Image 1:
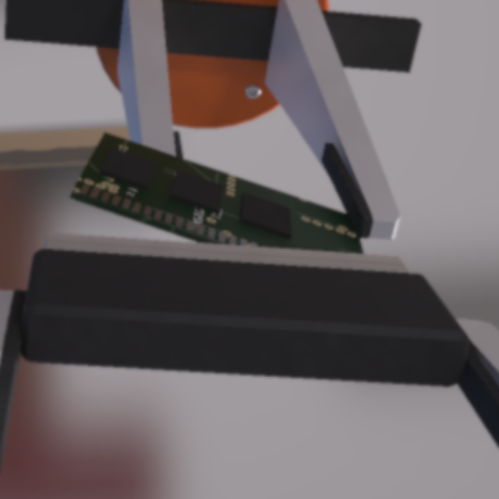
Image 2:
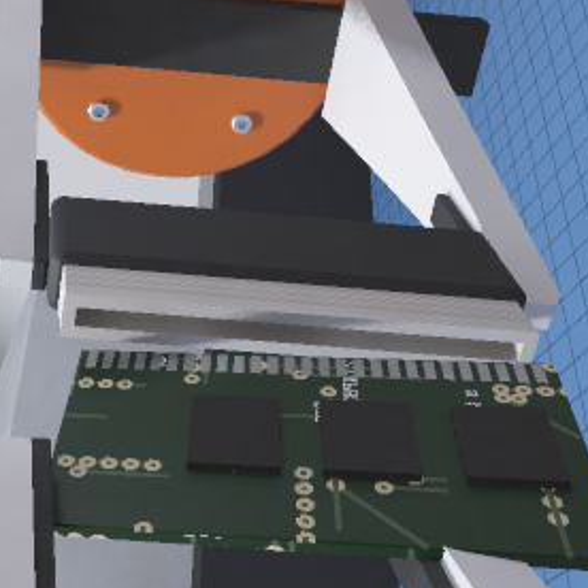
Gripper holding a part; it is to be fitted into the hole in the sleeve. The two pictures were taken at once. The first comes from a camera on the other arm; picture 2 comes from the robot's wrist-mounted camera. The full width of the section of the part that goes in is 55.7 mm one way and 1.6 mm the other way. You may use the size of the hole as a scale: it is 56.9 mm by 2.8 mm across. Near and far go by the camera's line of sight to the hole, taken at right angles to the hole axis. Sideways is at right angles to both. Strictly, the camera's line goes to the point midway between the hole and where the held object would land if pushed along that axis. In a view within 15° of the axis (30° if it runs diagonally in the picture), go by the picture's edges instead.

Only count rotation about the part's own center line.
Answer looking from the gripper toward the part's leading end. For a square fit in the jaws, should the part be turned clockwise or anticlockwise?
clockwise
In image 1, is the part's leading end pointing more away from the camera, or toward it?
toward
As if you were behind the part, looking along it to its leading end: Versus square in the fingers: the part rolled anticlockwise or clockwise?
anticlockwise
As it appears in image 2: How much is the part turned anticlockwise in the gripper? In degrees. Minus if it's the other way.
+11
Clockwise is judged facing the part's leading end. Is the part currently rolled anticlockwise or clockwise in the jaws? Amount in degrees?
clockwise, 11 degrees
